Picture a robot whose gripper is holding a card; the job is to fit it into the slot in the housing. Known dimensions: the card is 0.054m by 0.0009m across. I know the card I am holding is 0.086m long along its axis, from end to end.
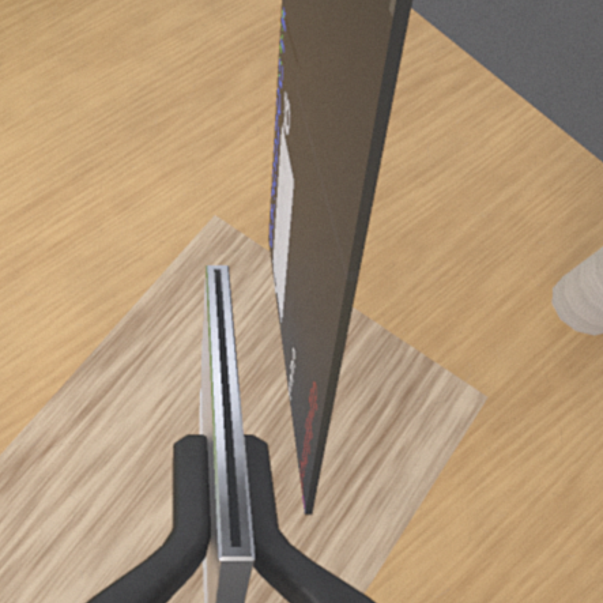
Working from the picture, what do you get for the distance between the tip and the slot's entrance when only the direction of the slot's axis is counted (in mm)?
7.9 mm
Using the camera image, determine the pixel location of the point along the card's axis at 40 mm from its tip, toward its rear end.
[310, 85]
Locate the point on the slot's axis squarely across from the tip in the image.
[227, 347]
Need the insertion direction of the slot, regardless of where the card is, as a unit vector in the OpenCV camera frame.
[0.00, 0.70, 0.72]
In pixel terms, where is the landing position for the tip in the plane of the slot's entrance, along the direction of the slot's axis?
[279, 382]
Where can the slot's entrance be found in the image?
[225, 380]
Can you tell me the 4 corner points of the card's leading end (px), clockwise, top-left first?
[268, 245], [273, 245], [310, 505], [303, 505]
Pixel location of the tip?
[285, 349]
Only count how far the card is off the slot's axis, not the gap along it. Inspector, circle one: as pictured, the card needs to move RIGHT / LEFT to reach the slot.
Left
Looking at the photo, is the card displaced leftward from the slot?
No
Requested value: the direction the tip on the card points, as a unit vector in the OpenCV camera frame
[0.06, 0.71, 0.70]
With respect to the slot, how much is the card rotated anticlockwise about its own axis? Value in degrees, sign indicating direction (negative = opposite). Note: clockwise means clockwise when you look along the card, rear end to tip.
-1
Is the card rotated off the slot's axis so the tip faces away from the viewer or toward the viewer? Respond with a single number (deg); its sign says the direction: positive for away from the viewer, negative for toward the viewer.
-1
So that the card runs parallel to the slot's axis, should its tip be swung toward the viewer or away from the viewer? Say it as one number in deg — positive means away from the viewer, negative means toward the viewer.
1
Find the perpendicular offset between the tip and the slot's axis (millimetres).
8.6 mm
